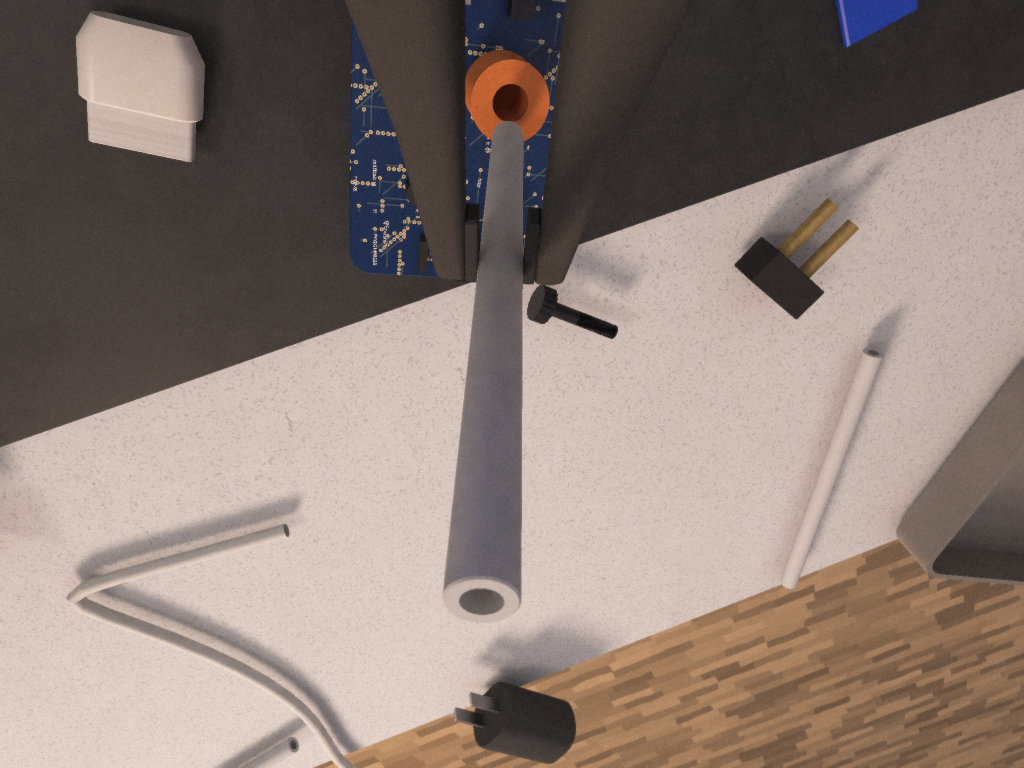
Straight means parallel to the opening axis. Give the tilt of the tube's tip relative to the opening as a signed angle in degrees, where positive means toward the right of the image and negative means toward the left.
+10°
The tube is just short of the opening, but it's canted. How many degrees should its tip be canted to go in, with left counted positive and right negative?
+10°
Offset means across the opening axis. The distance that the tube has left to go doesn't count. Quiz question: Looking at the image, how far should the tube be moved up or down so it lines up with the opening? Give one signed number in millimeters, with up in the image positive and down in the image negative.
+7 mm
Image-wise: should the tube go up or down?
Up
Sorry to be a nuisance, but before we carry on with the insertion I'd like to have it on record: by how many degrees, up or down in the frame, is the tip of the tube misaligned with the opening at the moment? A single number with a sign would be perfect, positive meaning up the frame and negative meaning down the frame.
+5°
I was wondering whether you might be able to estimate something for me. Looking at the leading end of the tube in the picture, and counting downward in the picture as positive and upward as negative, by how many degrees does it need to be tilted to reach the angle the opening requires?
+5°
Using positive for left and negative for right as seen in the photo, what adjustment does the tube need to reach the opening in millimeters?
-1 mm
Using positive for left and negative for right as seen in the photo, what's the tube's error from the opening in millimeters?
+1 mm
